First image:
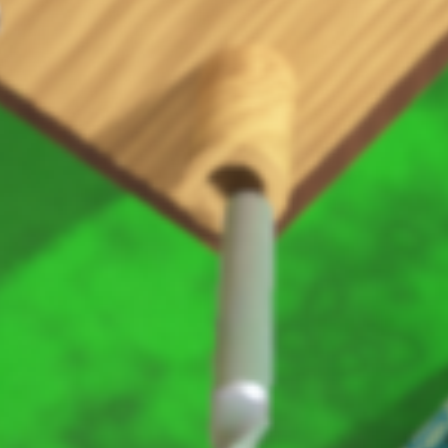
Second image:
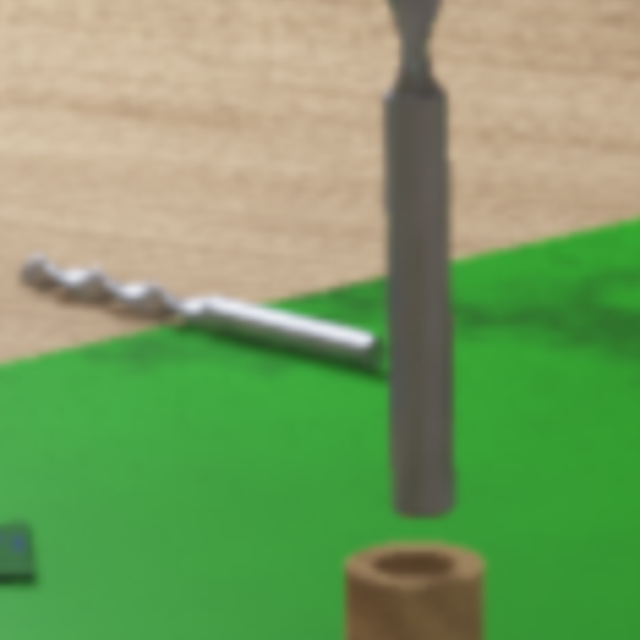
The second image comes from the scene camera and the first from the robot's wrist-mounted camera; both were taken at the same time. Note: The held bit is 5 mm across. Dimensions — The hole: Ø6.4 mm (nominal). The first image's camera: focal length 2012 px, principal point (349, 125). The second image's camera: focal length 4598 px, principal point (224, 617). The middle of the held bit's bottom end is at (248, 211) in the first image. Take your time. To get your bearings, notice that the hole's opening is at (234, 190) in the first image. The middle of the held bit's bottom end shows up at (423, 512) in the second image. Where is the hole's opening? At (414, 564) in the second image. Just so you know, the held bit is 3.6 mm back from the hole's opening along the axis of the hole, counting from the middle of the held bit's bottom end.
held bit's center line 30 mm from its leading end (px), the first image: (240, 394)
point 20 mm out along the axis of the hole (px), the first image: (219, 307)
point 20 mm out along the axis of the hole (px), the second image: (413, 307)
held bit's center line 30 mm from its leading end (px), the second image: (415, 118)
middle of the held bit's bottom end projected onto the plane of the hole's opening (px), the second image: (423, 558)
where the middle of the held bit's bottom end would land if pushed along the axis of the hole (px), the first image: (250, 192)
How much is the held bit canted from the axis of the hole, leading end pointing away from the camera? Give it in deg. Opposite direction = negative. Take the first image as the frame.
2
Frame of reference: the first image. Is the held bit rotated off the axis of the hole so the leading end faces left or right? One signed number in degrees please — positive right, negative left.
-2
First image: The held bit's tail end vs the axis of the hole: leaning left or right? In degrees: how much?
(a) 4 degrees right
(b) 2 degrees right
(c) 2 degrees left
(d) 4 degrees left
b
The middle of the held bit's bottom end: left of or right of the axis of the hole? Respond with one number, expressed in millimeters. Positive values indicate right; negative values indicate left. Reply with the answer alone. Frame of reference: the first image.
1.6
